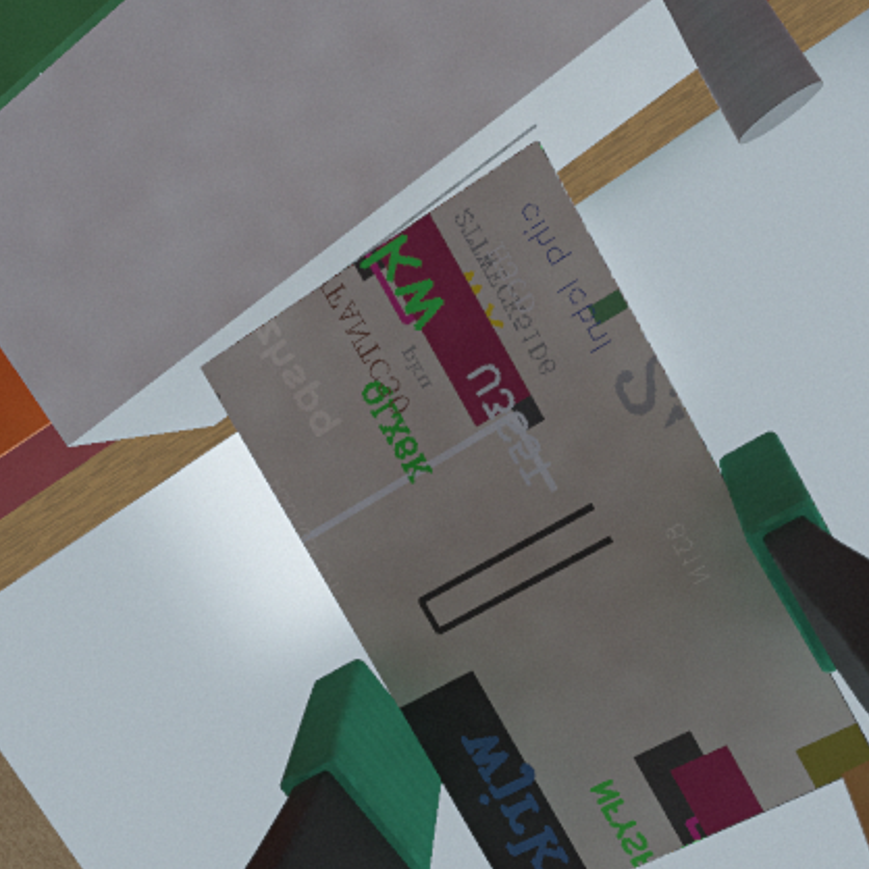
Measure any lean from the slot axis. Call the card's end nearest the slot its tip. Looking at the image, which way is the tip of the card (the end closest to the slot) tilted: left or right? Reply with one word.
right
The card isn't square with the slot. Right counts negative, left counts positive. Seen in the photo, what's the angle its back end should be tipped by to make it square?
-4°
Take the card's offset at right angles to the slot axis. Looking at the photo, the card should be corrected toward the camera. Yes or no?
No
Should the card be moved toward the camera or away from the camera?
away from the camera
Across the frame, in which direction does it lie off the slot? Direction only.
left
